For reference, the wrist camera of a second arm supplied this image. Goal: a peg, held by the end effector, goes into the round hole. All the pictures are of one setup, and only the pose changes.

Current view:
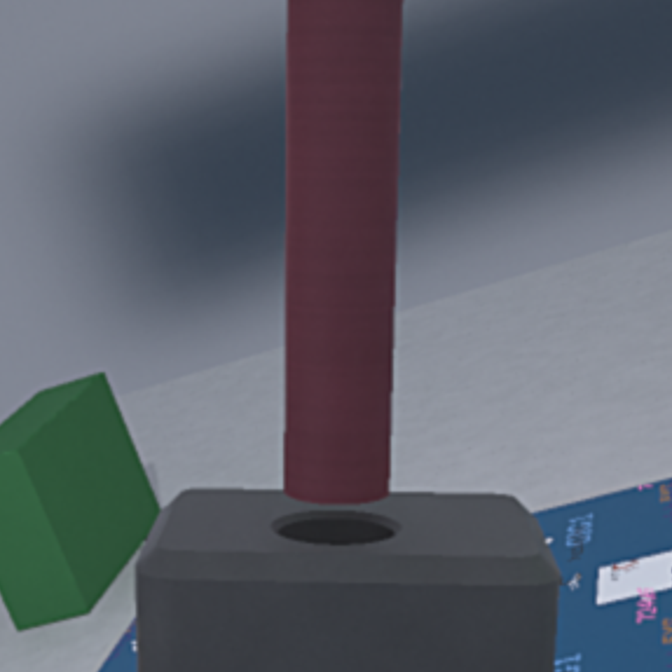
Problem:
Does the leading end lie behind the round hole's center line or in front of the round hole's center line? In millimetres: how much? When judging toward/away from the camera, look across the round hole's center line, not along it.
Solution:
0 mm

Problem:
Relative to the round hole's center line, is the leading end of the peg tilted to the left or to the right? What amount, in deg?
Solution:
0°

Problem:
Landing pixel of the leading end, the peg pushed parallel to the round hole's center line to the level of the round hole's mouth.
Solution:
(336, 526)

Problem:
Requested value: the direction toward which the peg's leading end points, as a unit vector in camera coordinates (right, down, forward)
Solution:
[-0.02, 0.96, 0.29]

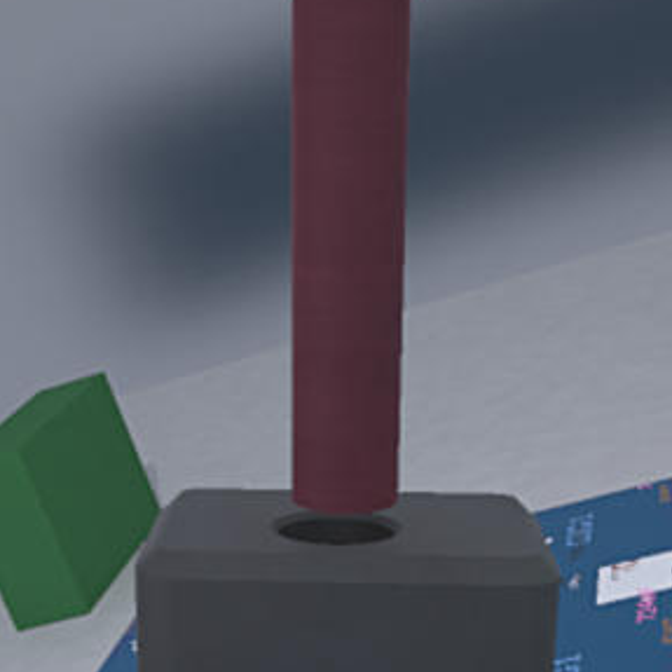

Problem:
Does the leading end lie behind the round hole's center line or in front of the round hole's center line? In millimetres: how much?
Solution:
in front, 1 mm

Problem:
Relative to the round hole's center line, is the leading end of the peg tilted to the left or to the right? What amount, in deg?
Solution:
0°

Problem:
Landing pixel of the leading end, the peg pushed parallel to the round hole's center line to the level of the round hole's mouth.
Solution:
(344, 530)

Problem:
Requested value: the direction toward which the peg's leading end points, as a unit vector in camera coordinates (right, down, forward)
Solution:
[-0.01, 0.95, 0.32]

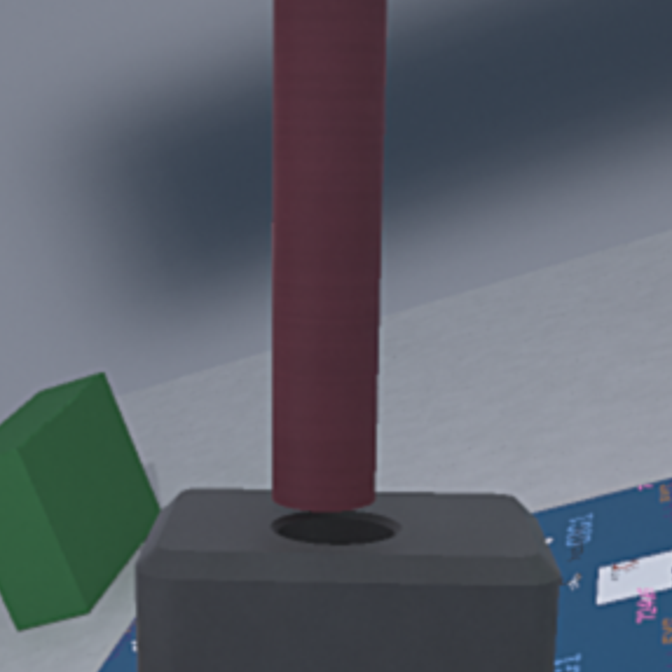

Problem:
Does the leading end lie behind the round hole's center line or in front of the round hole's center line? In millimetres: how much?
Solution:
behind, 3 mm

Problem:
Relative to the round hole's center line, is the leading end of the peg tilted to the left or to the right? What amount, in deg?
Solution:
0°

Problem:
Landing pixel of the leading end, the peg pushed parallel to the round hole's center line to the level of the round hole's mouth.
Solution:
(323, 519)

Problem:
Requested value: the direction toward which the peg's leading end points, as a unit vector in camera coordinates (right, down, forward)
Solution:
[-0.02, 0.96, 0.29]

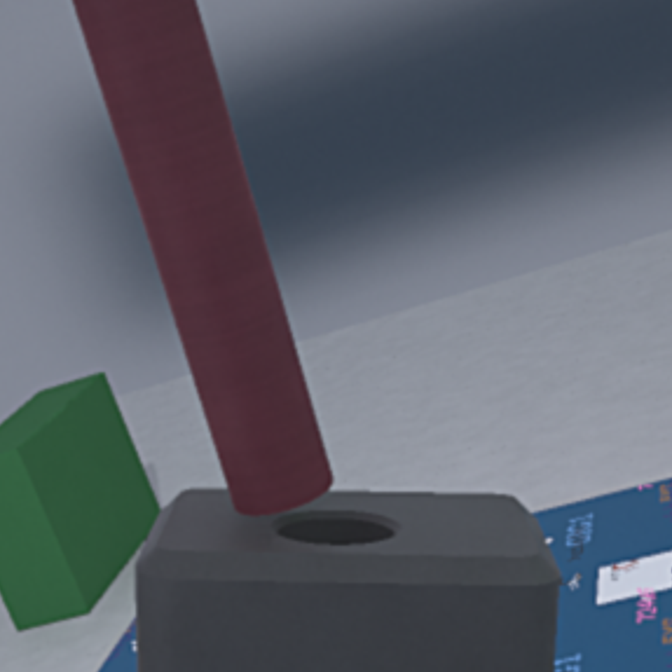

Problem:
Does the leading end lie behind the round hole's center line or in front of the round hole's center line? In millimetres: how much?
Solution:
behind, 3 mm

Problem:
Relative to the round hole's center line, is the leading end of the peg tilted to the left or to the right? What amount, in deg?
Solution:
right, 16°

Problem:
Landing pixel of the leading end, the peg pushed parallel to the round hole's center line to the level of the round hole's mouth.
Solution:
(283, 518)

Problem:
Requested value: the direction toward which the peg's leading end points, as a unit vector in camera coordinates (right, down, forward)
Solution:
[0.26, 0.88, 0.39]

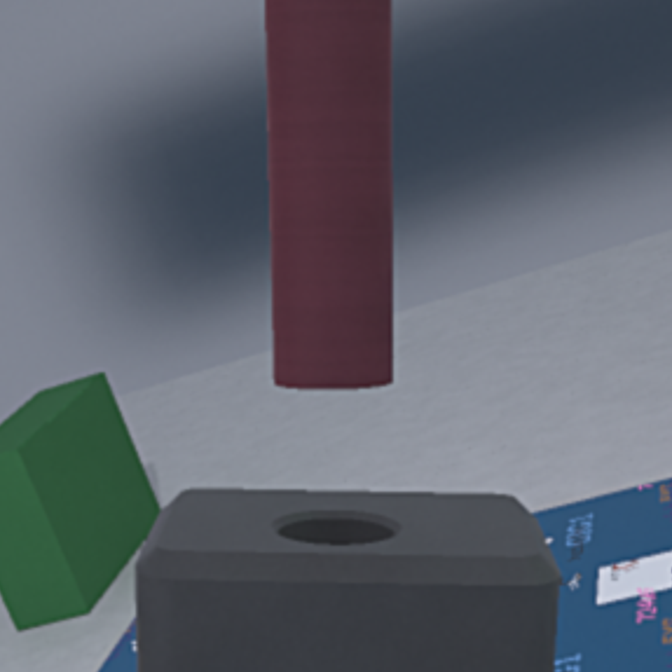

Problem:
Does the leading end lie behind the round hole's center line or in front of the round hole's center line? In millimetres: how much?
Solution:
in front, 13 mm

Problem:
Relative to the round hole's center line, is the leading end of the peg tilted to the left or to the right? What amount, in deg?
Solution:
right, 2°

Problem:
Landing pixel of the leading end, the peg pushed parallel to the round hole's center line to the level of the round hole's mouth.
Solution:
(330, 566)

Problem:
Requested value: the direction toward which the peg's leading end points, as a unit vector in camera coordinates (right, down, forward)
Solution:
[0.01, 0.97, 0.24]

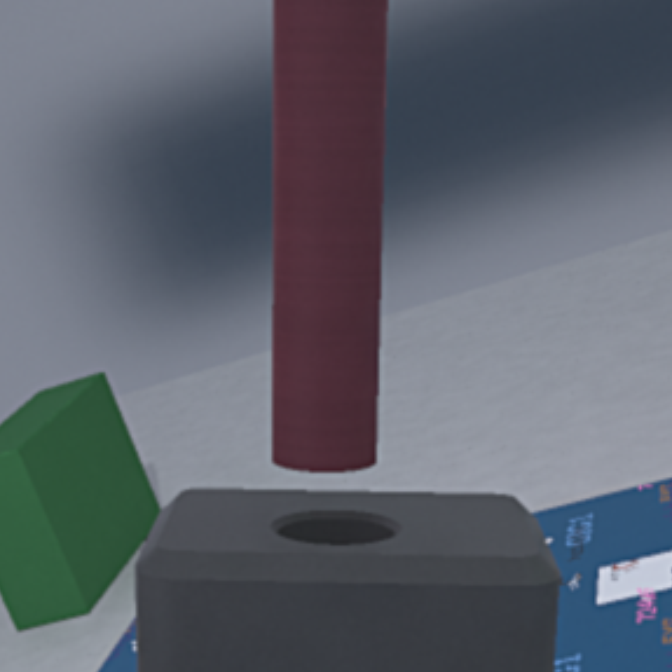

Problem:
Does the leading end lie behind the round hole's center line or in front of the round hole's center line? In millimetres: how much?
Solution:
behind, 2 mm

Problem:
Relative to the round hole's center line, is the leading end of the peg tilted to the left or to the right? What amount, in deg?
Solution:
0°

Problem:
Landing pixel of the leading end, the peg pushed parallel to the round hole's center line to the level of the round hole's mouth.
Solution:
(323, 520)

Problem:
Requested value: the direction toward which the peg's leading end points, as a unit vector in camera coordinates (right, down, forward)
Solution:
[-0.02, 0.96, 0.29]
